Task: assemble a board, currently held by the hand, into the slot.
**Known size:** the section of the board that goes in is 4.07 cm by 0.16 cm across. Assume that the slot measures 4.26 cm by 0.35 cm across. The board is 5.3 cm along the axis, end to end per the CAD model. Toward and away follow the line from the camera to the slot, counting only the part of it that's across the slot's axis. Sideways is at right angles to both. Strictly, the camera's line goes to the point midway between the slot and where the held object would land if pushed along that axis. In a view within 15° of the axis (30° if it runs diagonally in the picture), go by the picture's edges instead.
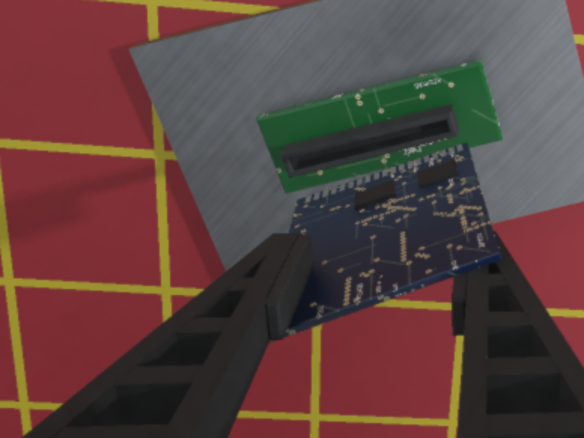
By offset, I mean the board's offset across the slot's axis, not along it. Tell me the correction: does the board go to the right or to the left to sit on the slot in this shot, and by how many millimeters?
To the left, 6 millimeters

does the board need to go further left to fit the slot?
yes

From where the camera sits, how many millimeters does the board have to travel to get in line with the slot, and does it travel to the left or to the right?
6 mm, to the left

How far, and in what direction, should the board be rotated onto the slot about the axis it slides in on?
2 degrees clockwise

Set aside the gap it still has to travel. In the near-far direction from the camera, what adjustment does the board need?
Move it farther from the camera.

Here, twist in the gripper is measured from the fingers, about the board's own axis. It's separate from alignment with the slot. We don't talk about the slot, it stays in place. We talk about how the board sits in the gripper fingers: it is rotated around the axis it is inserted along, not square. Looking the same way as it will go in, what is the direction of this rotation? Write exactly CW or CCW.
CCW

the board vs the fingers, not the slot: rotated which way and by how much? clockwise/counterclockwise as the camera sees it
counterclockwise, 17°

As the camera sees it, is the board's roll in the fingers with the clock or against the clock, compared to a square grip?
against the clock

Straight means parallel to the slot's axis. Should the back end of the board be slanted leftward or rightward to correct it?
It should be slanted leftward.

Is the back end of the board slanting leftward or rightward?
It slants rightward.

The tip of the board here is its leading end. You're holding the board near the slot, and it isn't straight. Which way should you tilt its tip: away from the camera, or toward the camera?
toward

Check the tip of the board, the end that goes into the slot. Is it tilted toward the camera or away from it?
Away from it
